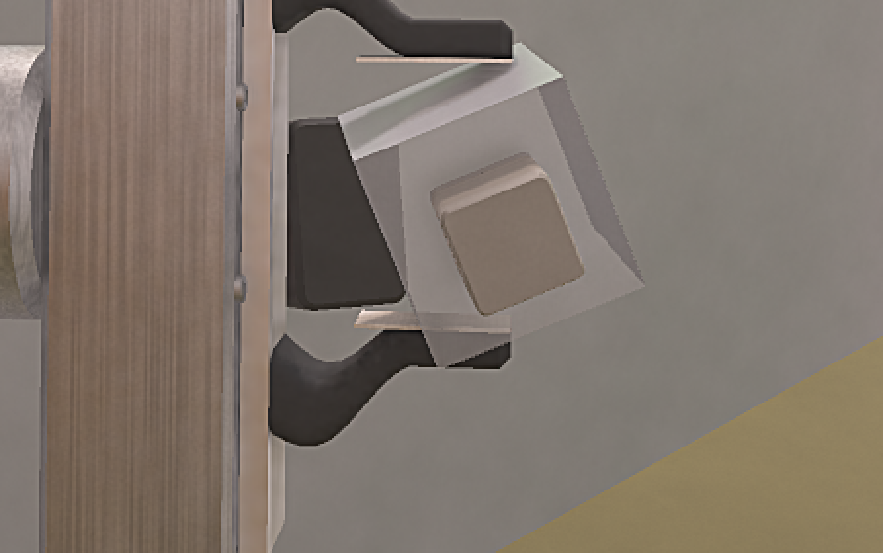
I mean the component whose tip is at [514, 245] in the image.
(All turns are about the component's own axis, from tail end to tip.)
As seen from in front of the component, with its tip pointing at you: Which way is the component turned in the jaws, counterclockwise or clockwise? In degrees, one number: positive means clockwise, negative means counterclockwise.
-23
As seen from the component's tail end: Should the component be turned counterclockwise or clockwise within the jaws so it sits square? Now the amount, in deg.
counterclockwise, 23 deg
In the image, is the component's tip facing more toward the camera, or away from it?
toward
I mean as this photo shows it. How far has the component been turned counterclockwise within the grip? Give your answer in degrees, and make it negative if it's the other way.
23
